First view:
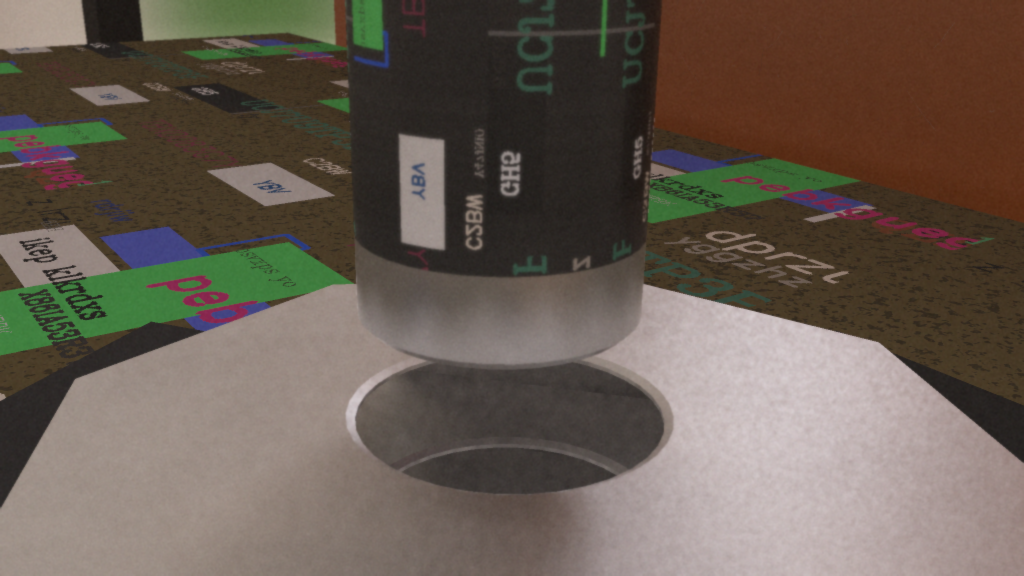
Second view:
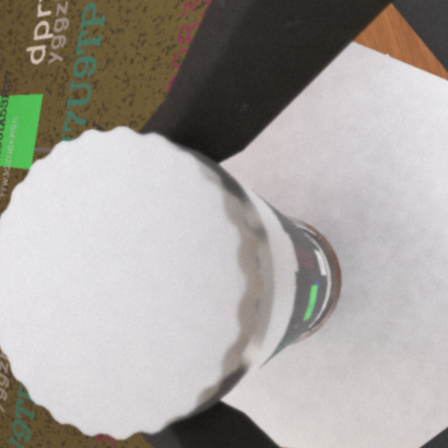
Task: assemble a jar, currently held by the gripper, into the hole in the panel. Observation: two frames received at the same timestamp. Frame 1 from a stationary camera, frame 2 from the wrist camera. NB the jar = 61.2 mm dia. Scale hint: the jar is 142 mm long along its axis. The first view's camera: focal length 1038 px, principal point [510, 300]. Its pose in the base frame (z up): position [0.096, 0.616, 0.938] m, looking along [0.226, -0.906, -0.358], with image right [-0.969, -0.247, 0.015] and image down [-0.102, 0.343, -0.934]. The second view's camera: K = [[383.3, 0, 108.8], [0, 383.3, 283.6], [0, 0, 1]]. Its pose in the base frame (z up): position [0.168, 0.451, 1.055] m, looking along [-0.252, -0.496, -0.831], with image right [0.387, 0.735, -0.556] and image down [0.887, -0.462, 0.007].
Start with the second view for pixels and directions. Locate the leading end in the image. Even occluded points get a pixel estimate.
[260, 281]
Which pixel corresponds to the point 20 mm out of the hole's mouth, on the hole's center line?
[255, 280]
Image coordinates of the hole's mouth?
[263, 280]
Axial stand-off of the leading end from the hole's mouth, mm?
24 mm
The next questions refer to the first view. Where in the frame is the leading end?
[499, 314]
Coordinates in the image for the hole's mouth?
[510, 408]
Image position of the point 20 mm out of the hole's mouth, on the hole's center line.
[511, 327]
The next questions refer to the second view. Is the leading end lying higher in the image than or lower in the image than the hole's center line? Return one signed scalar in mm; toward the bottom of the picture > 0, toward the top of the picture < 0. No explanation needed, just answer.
0
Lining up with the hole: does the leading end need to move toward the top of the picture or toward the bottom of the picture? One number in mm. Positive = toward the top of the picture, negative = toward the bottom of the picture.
0
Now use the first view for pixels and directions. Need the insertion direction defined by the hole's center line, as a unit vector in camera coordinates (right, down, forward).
[-0.01, 0.93, 0.36]
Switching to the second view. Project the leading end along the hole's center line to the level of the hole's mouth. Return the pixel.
[270, 281]
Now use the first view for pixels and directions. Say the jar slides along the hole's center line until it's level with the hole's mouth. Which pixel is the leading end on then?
[498, 413]
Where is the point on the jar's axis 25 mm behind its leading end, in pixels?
[501, 203]
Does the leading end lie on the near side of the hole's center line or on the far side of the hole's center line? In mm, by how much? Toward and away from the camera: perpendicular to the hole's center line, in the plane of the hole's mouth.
2 mm to the near side
